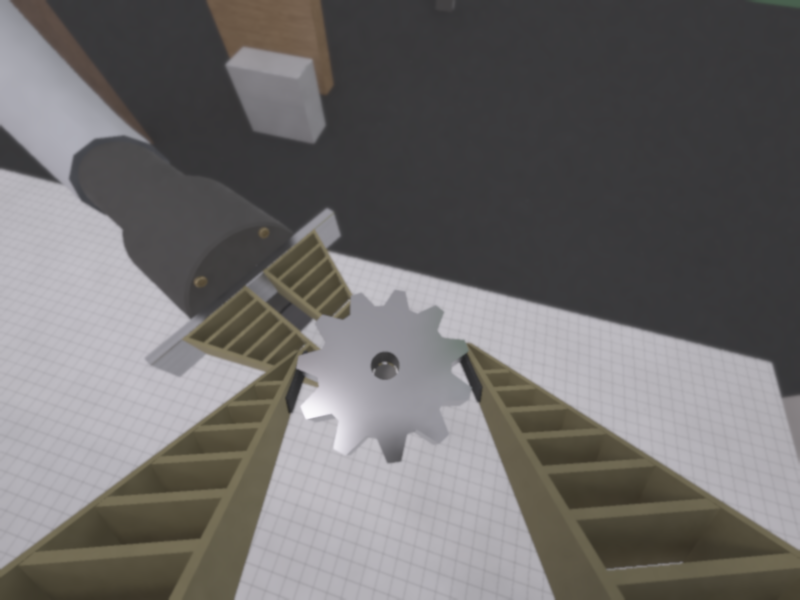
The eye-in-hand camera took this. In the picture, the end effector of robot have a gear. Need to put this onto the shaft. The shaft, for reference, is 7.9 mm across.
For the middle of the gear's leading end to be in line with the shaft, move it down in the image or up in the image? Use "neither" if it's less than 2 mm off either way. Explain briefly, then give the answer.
Leading end at (385, 375), shaft at (385, 375)
Gap along the axis ≈ 1.7 mm
Pushed straight on, it lands at (385, 376)
Its miss has a component of 1.0 px down in the image
Scale that way ≈ 2.91 px/mm
Offset = 1.0 / 2.91 = 0.3 mm
Answer: neither

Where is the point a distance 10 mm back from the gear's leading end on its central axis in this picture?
(385, 367)

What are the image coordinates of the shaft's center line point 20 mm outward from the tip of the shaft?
(384, 358)

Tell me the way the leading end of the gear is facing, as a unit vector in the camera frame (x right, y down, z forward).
[-0.03, 0.43, 0.90]

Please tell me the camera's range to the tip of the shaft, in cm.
10.6 cm

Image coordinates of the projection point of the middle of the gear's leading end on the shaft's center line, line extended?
(385, 373)
